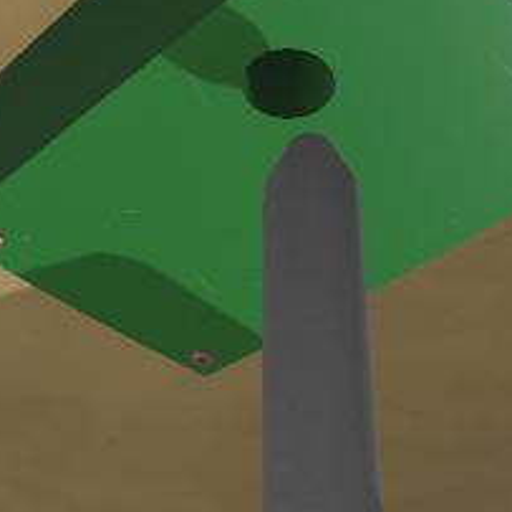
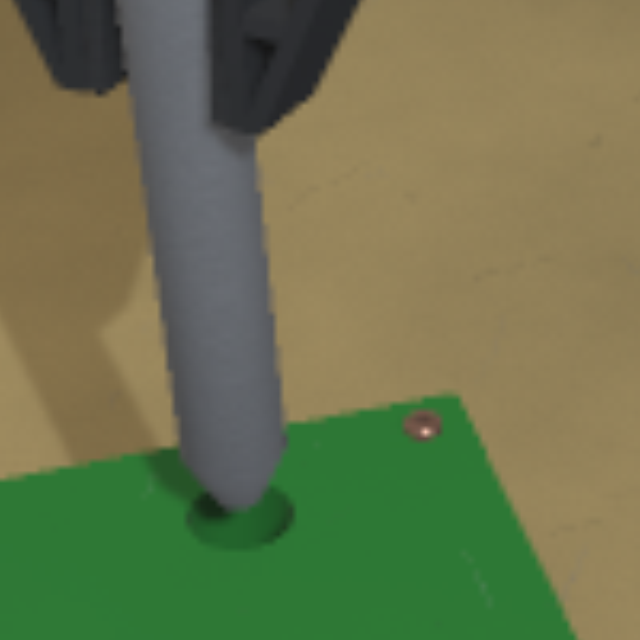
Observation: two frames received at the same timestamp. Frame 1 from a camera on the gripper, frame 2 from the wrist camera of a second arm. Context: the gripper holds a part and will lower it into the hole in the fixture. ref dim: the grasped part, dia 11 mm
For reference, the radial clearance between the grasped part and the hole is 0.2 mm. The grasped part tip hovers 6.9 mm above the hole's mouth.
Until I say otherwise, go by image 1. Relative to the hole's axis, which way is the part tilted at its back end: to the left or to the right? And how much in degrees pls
0 degrees
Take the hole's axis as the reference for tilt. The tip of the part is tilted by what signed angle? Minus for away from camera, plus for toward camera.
+3°
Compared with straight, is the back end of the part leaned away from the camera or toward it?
Away from the camera
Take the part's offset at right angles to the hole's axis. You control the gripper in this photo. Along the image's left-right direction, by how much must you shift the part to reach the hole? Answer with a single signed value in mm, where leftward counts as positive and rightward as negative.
+2.5 mm
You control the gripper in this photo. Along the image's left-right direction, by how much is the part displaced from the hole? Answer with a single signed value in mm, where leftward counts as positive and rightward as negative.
-2.5 mm
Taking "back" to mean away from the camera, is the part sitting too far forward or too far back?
too far back
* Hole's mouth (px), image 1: (288, 84)
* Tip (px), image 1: (309, 147)
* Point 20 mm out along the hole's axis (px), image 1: (288, 211)
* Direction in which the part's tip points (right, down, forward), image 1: [-0.06, -0.69, 0.72]
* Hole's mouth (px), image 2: (240, 515)
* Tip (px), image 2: (238, 492)
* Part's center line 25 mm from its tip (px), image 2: (216, 305)
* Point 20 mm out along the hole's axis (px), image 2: (227, 367)
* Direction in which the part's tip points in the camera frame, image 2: [-0.03, 0.77, 0.64]
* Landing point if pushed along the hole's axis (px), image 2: (243, 542)
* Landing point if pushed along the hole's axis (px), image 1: (308, 107)
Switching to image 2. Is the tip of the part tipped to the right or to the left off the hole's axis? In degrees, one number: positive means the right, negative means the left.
1
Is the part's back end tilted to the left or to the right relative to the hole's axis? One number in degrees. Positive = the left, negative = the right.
1
